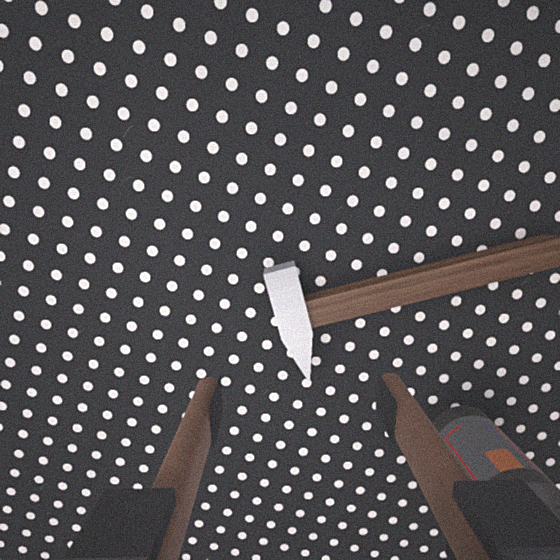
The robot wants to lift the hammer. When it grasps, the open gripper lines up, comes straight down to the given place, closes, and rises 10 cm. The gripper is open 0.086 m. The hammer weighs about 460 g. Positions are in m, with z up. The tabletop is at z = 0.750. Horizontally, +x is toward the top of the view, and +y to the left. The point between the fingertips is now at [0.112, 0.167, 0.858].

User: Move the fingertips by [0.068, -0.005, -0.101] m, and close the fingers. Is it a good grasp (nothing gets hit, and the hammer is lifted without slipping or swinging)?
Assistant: No

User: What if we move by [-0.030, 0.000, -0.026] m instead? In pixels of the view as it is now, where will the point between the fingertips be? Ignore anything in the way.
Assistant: [295, 411]

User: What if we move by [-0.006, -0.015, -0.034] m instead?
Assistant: [317, 372]

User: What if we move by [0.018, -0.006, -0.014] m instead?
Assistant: [308, 352]

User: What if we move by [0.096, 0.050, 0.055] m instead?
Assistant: [159, 225]
